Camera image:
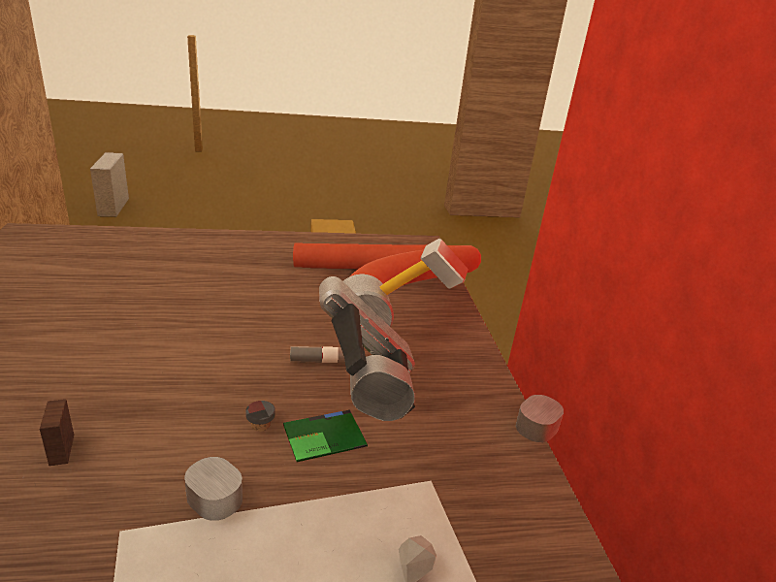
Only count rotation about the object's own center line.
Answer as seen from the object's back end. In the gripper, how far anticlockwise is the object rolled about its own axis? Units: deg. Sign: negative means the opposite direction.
-17.3
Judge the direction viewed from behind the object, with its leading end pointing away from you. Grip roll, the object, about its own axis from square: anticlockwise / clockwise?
Clockwise
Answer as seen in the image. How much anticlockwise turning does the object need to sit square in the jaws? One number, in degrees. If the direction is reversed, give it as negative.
-17.3
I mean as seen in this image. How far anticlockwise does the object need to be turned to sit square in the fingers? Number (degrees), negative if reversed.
-17.3
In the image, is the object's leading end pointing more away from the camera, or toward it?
Toward
